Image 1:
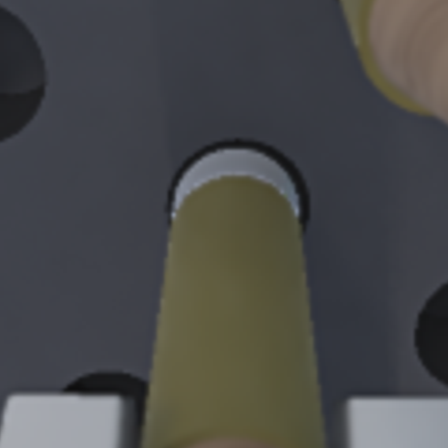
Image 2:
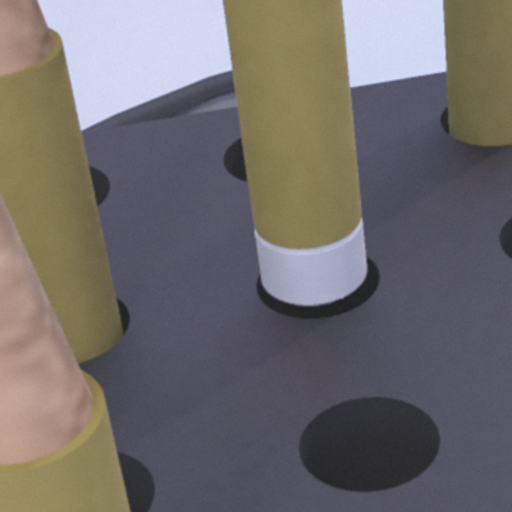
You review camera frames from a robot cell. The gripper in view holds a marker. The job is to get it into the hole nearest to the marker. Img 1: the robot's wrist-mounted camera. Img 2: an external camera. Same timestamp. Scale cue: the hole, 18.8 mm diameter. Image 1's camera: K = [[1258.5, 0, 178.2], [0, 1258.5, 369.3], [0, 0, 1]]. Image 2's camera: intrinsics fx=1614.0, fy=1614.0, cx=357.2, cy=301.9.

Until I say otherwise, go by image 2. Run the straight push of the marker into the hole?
Yes. It's lined up and straight, so guide it straight in.
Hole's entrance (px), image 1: (238, 208)
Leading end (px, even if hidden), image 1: (235, 205)
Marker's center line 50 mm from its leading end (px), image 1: (234, 389)
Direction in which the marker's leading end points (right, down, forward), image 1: [0.04, -0.46, 0.89]
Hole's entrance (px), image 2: (318, 281)
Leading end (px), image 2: (314, 278)
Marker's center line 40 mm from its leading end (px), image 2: (286, 39)
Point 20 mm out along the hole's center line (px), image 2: (305, 168)
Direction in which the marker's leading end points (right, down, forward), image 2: [0.08, 0.80, 0.60]
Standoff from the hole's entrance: 1.1 mm
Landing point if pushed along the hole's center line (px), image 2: (315, 284)
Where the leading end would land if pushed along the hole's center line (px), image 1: (235, 202)
